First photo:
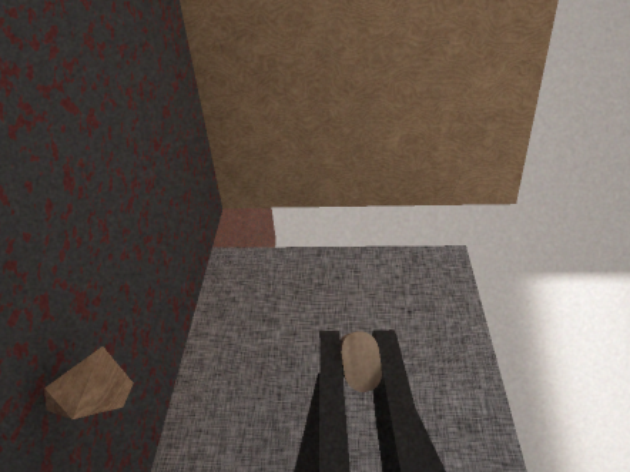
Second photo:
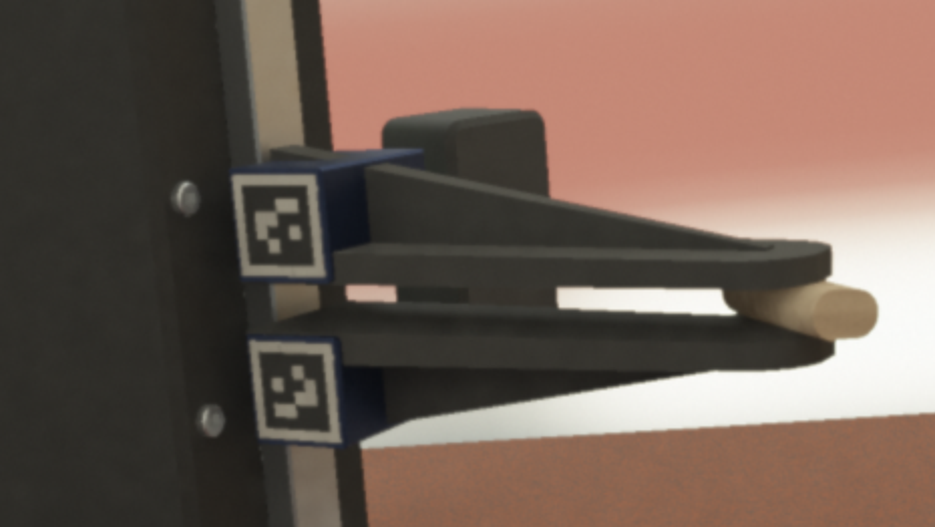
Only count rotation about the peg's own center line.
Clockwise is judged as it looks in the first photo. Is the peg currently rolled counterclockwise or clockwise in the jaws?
Counterclockwise
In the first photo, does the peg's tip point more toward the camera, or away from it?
Away
